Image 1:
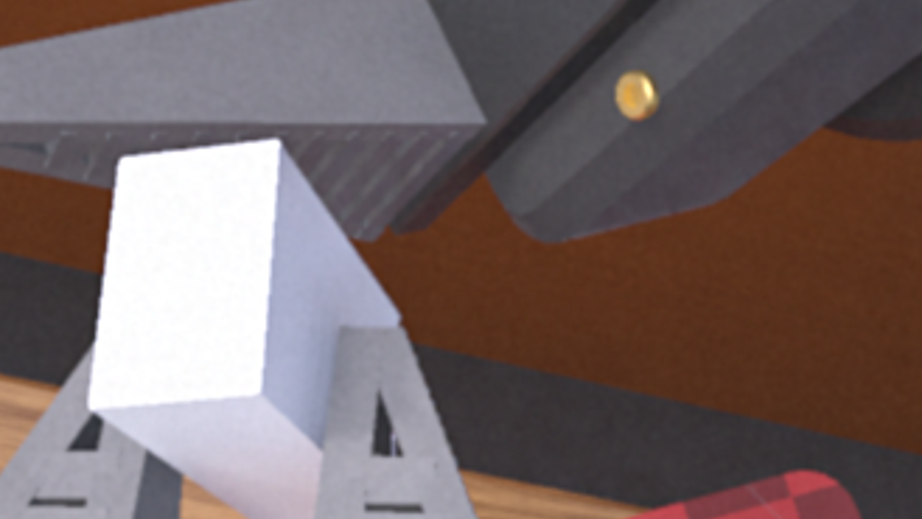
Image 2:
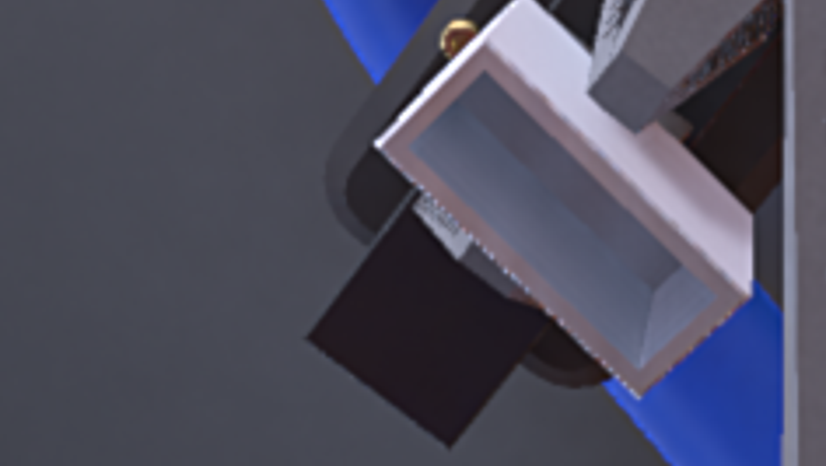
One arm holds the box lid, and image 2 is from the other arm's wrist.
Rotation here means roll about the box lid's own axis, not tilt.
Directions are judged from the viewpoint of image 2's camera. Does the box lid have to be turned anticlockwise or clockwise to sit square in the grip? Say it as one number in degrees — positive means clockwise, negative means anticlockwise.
-8
